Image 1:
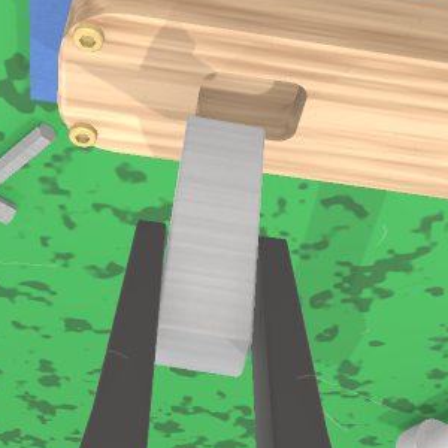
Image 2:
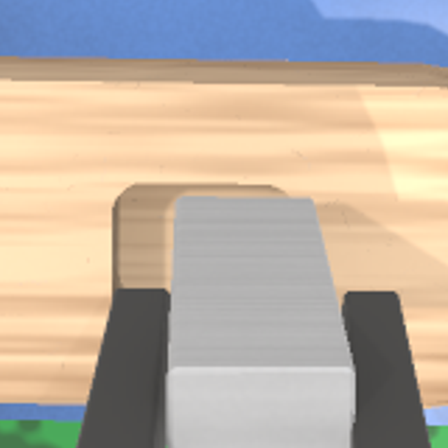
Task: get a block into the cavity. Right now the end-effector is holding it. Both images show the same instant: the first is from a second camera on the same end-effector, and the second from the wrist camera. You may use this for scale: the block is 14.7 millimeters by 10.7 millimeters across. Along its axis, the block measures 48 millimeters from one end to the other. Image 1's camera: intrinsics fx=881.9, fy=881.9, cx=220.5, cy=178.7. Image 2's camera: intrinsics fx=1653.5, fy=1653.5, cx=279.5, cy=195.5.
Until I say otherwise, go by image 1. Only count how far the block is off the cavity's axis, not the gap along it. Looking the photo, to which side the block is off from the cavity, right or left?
Left
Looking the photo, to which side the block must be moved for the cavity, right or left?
Right
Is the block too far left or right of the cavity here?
left
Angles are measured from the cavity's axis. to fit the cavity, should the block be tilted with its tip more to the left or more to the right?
left
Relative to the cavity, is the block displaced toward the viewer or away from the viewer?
Away from the viewer
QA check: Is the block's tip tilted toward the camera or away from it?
The tip is tilted 5° away from the camera.
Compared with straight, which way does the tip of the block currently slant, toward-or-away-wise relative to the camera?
Away from the camera
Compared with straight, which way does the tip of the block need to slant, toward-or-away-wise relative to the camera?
Toward the camera
